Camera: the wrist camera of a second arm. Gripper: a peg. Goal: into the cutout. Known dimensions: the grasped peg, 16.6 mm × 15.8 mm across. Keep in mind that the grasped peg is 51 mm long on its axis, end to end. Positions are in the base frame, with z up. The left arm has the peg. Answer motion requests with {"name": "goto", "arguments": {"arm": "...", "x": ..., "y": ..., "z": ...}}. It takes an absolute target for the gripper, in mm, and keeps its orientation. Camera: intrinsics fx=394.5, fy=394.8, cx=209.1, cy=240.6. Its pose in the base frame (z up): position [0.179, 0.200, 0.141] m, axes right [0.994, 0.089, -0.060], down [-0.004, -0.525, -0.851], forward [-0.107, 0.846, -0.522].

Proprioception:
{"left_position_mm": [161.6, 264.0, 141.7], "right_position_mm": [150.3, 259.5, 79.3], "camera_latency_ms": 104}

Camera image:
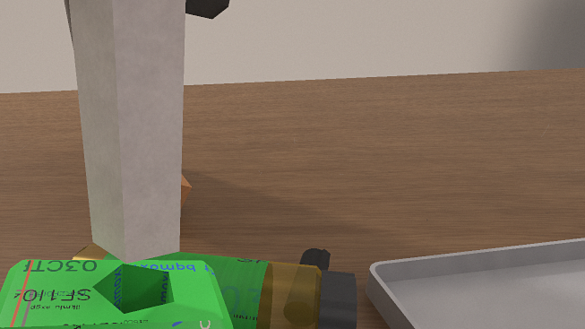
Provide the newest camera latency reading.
104 ms

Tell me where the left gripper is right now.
[161.6, 264.0, 141.7]
